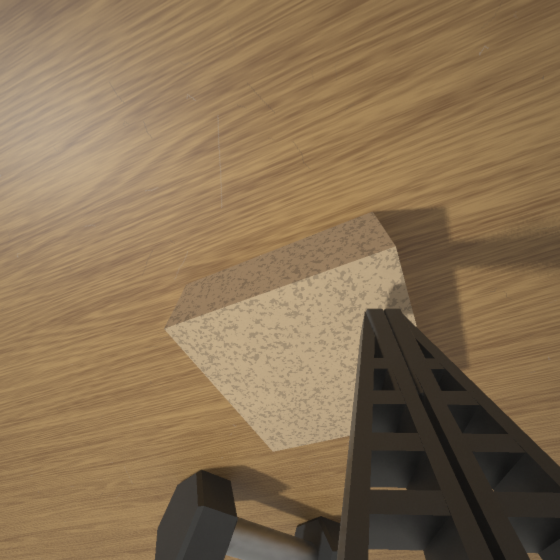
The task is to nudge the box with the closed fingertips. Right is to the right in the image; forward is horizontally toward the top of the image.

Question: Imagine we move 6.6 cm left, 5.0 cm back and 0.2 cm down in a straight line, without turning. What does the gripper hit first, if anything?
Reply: Nothing
